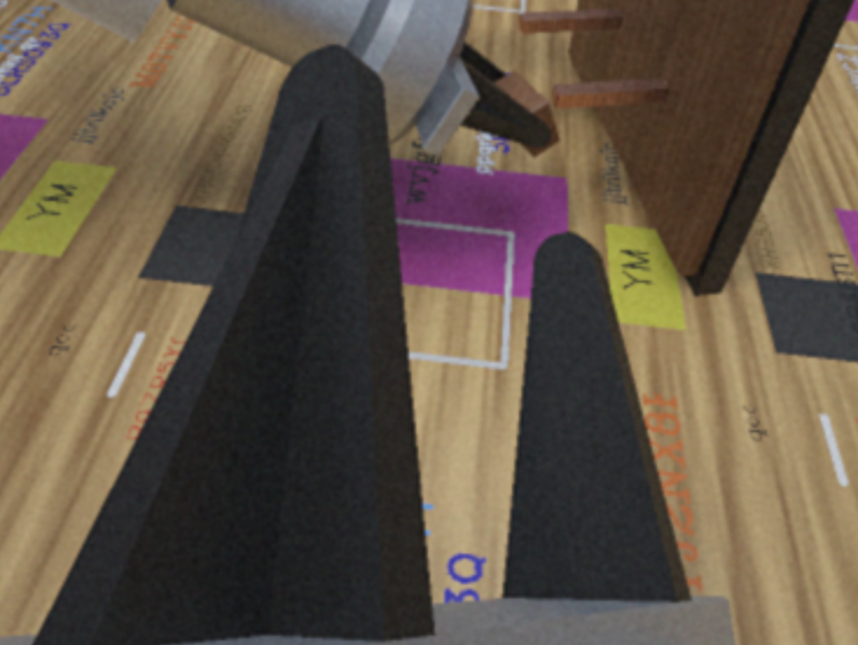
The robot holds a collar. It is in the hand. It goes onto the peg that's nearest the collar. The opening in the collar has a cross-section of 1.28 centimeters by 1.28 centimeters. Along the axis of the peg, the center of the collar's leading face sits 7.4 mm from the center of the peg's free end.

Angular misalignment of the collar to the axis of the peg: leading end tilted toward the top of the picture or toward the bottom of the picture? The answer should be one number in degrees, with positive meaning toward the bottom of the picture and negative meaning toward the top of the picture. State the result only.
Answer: -28.8
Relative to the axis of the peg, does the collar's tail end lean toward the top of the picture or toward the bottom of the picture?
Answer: Down
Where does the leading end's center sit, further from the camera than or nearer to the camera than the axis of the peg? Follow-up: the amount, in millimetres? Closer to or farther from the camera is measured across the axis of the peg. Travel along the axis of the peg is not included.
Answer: Can't tell exactly from this view: probably between 9.0 mm nearer and 3.0 mm further. A closer look or another angle would help.
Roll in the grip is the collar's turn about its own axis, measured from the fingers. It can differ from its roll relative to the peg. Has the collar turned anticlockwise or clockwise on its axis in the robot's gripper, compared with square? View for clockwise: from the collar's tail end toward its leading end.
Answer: Clockwise
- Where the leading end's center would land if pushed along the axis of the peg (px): (556, 104)
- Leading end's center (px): (537, 105)
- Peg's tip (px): (553, 96)
